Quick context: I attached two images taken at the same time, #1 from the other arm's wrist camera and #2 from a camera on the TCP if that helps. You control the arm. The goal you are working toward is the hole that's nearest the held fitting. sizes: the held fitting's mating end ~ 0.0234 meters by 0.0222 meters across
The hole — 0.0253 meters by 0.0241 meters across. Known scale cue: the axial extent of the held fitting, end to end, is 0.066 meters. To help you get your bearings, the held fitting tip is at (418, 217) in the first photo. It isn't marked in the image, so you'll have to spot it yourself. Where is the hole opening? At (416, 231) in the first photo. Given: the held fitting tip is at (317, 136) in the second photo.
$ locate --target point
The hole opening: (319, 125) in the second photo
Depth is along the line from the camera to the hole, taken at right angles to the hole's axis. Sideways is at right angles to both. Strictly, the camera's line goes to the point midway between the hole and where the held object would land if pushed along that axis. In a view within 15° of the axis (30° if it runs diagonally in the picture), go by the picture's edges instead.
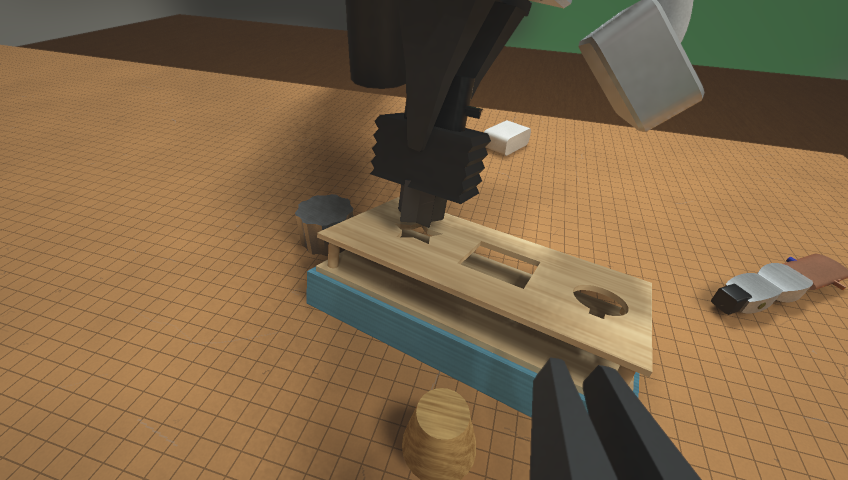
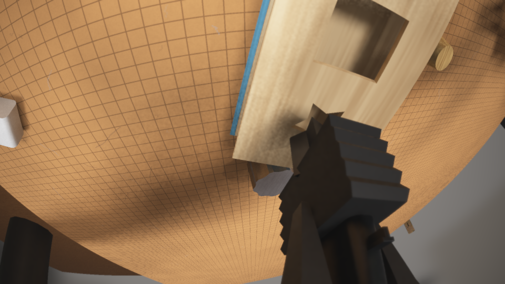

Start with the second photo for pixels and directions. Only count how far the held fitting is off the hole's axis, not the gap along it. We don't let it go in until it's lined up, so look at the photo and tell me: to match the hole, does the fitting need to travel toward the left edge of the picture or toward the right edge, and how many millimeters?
Toward the right edge, 2.3 mm

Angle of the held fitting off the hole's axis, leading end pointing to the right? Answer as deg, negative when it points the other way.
0

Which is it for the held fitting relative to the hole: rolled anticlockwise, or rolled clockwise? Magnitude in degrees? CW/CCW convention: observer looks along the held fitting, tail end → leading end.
1 degree clockwise
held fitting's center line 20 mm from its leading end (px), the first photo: (425, 178)
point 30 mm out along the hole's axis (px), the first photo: (426, 172)
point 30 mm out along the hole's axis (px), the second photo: (333, 179)
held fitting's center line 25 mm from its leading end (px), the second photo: (328, 184)
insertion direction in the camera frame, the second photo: [0.02, -0.70, 0.71]
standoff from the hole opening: 6.4 mm
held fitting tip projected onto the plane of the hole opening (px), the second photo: (314, 126)
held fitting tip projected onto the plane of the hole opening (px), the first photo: (417, 229)
